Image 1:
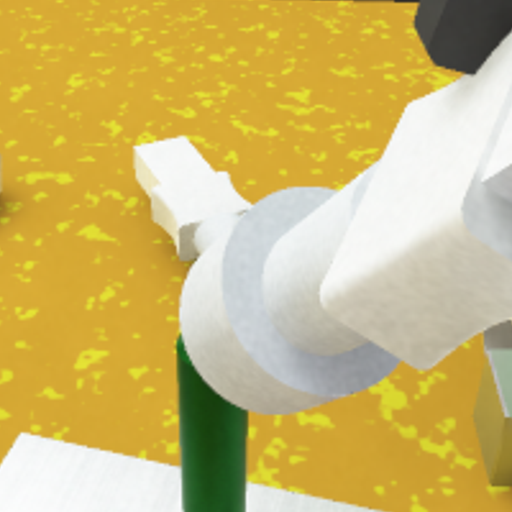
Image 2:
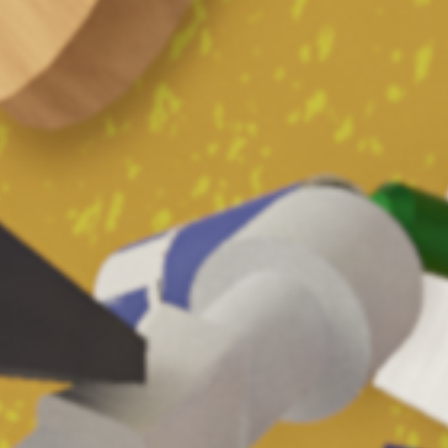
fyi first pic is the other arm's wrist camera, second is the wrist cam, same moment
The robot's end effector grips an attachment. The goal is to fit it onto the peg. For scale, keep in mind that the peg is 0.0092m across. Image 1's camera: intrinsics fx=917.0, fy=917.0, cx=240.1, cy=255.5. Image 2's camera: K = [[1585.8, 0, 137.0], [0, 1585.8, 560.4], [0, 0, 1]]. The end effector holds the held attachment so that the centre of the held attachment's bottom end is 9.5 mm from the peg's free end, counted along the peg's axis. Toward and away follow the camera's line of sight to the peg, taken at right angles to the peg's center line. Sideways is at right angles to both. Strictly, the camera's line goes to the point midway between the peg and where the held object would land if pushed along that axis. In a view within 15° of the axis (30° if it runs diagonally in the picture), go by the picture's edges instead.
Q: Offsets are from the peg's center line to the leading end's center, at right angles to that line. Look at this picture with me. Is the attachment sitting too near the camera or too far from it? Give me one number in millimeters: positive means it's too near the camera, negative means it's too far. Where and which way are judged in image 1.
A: +8.9 mm
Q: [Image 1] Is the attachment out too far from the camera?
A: No
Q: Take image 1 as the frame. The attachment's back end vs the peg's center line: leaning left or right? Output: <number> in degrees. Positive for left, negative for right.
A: -20
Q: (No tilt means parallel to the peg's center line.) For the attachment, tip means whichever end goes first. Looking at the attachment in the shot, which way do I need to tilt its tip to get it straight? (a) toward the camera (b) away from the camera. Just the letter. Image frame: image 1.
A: a
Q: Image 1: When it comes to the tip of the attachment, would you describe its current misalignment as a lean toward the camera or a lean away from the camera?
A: Away
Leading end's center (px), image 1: x=269, y=320
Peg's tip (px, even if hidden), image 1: x=212, y=332
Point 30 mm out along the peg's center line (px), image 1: x=210, y=111
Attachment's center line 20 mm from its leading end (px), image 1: x=353, y=269
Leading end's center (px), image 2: x=335, y=277
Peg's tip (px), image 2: x=373, y=215
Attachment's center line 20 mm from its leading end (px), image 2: x=248, y=359
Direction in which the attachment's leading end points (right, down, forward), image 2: [0.52, -0.52, 0.68]
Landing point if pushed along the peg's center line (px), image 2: x=397, y=296
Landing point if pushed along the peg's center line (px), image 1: x=267, y=383
